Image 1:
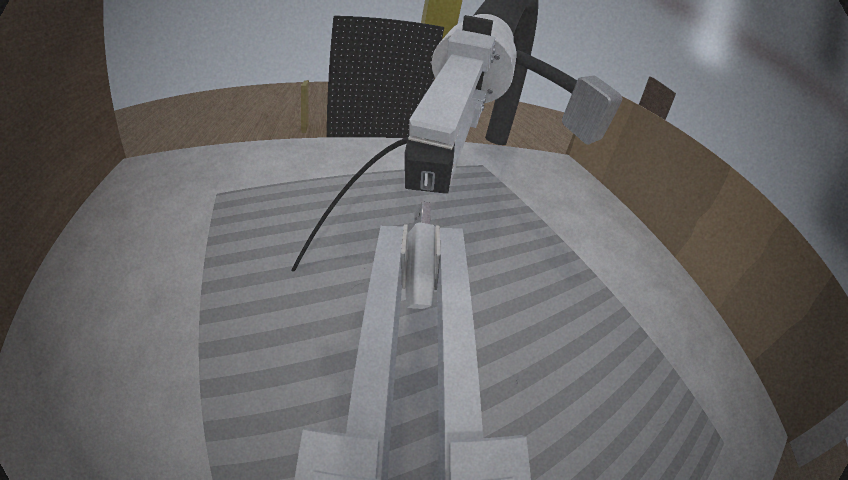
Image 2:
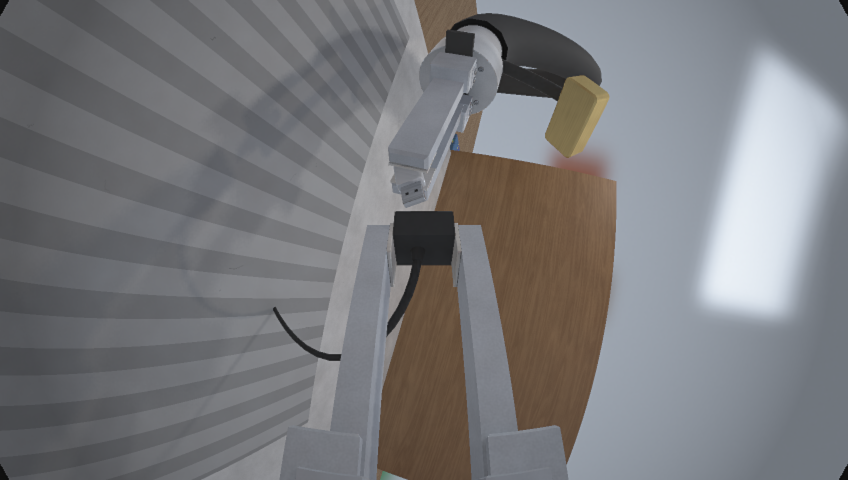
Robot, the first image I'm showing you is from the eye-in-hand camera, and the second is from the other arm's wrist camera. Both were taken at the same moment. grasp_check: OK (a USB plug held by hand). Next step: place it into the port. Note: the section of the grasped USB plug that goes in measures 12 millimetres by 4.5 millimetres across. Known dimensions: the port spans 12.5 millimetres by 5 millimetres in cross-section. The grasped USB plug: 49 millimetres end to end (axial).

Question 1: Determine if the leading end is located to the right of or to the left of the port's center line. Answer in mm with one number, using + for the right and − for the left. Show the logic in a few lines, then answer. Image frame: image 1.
Leading end at [422, 207], port at [427, 181]
Gap along the axis ≈ 15.8 mm
Pushed straight in, it lands at [425, 183]
Its miss has a component of 1.2 px to the left
Scale that way ≈ 1.9 px/mm
Offset = 1.2 / 1.9 = 0.6 mm
=> -0.6
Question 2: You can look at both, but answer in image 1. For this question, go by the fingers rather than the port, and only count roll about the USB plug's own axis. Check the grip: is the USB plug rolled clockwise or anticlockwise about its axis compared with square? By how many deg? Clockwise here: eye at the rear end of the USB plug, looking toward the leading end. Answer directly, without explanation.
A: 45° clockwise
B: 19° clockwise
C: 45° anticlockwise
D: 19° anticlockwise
B
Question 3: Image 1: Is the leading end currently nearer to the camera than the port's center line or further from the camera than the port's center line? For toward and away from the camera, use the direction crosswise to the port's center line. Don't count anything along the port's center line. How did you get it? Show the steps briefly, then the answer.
Image 1: leading end at [422, 207], port at [427, 181]
Image 2: leading end at [414, 202], port at [418, 224]
Let g be the gap along the axis, d the offset away from image 1's camera, and s the offset to the right in image 1
s ≈ -0.6 mm
In image 1 it looks 13.2 mm out along the axis: 0.74 g + 0.67 d = 13.2
In image 2 it looks -2.2 mm across the axis (right is positive): -1.0 d - 0.08 s = -2.2
Solving: g = 15.8 mm, d = 2.2 mm
=> further
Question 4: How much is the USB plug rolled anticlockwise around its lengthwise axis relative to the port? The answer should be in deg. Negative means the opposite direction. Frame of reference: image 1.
-19
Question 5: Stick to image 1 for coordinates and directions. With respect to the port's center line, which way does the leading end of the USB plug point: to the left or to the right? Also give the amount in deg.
left, 6°
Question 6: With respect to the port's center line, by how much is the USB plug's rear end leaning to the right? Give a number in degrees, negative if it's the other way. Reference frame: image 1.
6
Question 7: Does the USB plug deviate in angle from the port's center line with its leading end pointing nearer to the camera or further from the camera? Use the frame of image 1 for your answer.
nearer
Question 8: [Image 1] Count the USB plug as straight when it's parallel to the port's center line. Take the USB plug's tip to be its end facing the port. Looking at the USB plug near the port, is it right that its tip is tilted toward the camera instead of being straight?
Yes
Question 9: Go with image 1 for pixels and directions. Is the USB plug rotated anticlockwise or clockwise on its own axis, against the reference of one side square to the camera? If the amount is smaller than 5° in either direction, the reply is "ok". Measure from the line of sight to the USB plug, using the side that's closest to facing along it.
clockwise
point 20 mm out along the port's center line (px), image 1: [423, 211]
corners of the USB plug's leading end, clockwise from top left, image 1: [422, 200], [430, 202], [422, 212], [414, 211]
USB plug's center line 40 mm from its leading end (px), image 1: [419, 286]
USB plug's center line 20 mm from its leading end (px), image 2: [409, 176]
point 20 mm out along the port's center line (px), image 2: [418, 195]
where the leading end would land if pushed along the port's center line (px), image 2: [413, 225]
